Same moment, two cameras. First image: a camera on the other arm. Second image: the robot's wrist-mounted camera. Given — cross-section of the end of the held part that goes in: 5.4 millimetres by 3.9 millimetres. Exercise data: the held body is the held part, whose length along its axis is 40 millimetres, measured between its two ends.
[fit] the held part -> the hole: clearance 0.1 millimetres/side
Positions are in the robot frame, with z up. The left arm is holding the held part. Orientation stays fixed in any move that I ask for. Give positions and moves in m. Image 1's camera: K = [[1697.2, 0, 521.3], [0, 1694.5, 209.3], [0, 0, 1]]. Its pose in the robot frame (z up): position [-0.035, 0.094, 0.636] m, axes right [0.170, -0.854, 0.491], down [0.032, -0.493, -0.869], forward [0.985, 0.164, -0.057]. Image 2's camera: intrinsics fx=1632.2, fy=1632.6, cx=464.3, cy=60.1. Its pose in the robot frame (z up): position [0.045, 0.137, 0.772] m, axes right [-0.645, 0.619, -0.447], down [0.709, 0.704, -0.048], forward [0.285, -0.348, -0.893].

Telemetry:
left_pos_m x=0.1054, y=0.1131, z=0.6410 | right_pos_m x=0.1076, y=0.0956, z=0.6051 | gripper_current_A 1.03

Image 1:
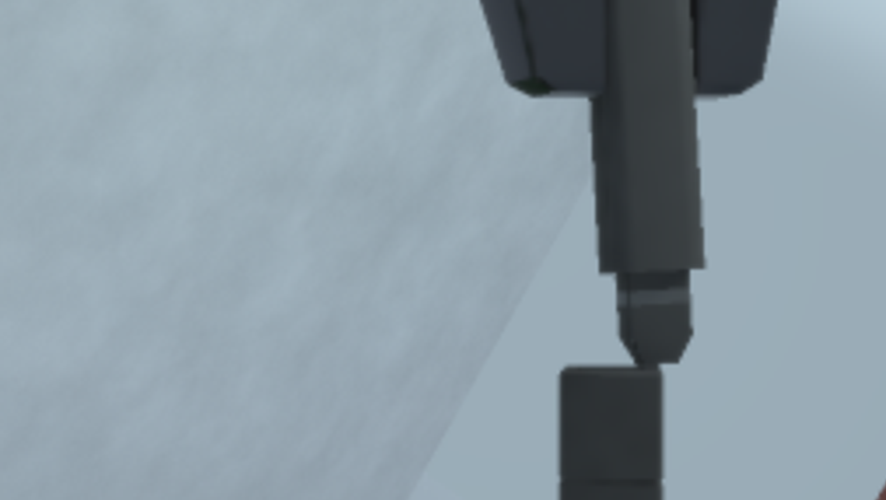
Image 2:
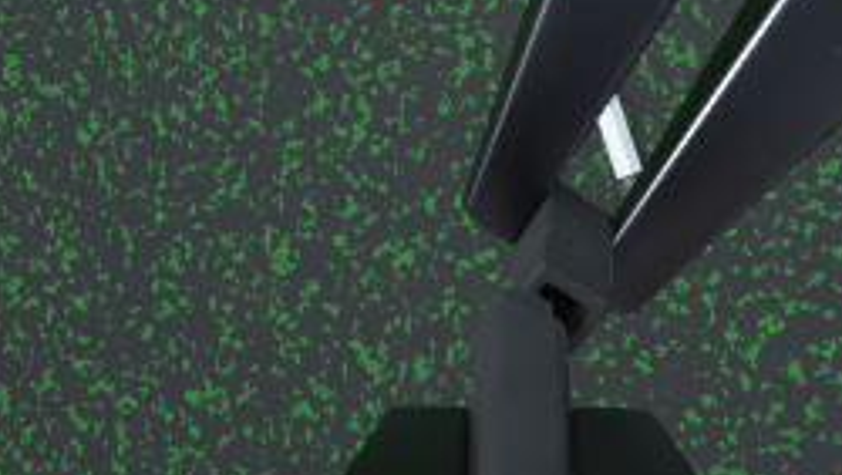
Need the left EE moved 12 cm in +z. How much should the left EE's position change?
x=0.0000, y=0.0000, z=0.1200
